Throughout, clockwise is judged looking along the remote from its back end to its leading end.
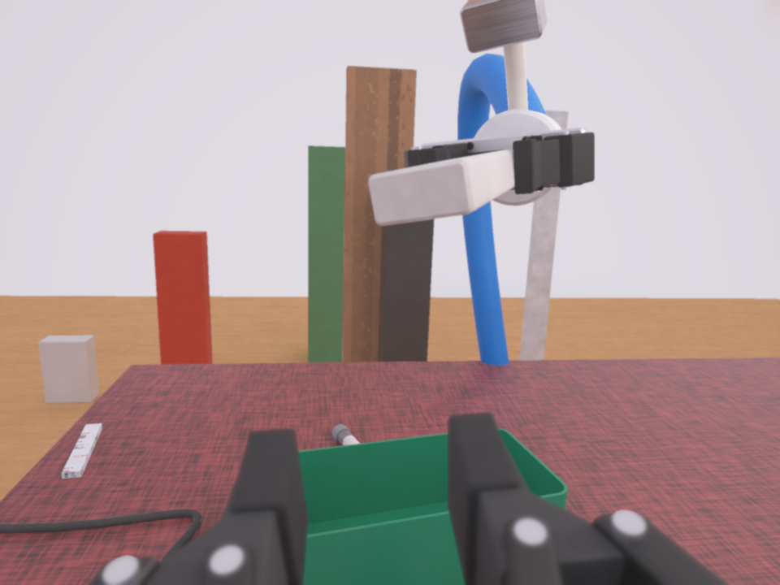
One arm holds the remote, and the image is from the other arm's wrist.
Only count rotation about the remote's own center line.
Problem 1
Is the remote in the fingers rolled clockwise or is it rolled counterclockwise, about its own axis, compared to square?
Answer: Clockwise
